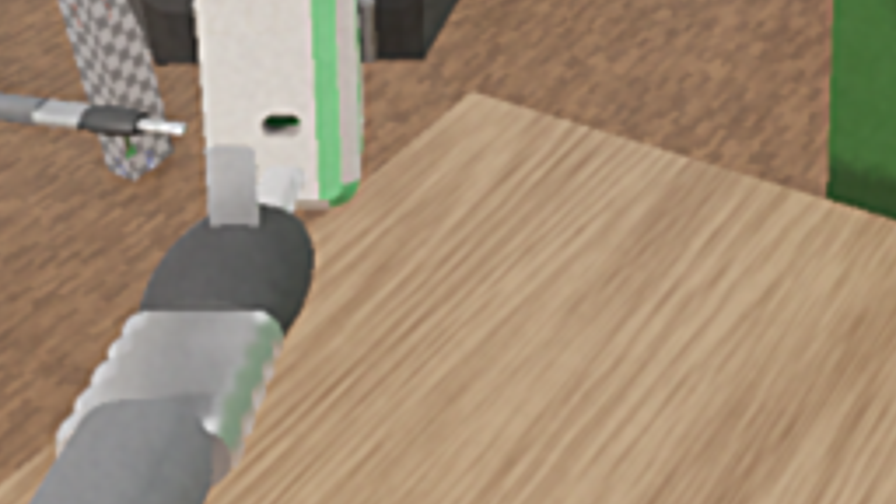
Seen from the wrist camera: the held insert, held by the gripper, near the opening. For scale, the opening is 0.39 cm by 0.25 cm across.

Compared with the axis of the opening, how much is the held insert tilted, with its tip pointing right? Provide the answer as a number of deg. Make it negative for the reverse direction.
6

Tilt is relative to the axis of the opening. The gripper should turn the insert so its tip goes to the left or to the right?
So the tip goes to the left.

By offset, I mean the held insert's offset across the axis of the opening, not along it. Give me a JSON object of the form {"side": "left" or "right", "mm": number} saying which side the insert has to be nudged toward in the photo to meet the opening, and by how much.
{"side": "left", "mm": 1.2}

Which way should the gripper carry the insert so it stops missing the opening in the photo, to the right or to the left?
It should carry it to the left.

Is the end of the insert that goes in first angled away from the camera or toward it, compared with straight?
away

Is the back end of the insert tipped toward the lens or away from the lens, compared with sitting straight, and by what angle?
Toward the lens, 2°

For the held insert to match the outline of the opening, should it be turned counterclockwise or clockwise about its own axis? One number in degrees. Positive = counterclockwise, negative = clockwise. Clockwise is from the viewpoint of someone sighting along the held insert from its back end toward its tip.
0

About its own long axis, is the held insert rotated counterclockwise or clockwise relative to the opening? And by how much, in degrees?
0°

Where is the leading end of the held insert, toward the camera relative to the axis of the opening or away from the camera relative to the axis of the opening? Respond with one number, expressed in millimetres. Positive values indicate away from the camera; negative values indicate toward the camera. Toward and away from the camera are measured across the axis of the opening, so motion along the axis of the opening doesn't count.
0.4

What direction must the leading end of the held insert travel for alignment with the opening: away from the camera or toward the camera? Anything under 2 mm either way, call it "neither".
neither
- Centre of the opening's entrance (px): [281, 126]
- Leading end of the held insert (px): [285, 176]
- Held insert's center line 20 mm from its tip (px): [239, 268]
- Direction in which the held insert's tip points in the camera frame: [-0.04, -0.27, 0.96]
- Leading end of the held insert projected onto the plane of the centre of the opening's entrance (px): [293, 132]
